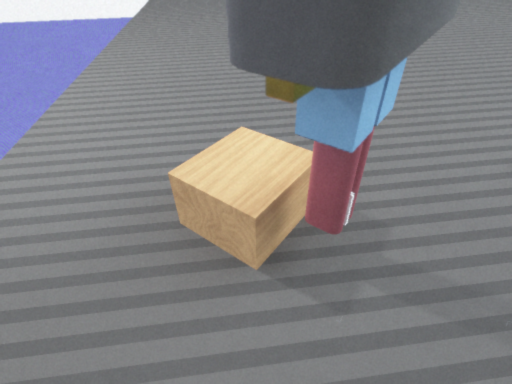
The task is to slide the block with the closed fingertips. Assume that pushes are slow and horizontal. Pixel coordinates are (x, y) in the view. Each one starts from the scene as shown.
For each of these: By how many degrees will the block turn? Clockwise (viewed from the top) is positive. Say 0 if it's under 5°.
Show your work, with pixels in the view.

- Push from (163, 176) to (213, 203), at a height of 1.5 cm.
Center of mass: (248, 190)
Looking along the push, its line passes 1.8 cm right of the center of mass.
Pushing on the right turns it counterclockwise.
Answer: -16

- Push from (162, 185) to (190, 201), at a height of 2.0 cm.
Center of mass: (248, 190)
Looking along the push, its line passes 2.8 cm right of the center of mass.
Pushing on the right turns it counterclockwise.
Answer: -16
